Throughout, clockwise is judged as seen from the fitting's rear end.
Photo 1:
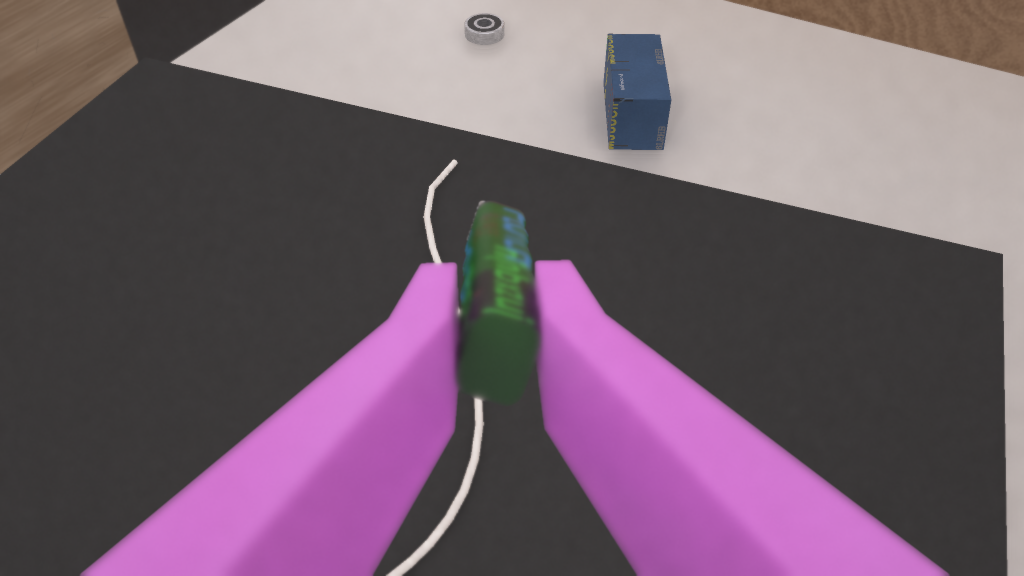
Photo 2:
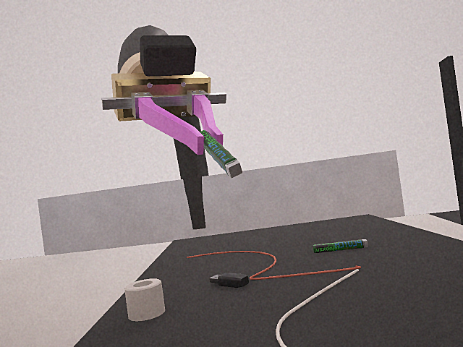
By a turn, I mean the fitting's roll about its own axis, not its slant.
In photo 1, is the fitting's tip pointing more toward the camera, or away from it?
Away
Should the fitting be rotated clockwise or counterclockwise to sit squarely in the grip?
Counterclockwise
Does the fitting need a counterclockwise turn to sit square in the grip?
Yes
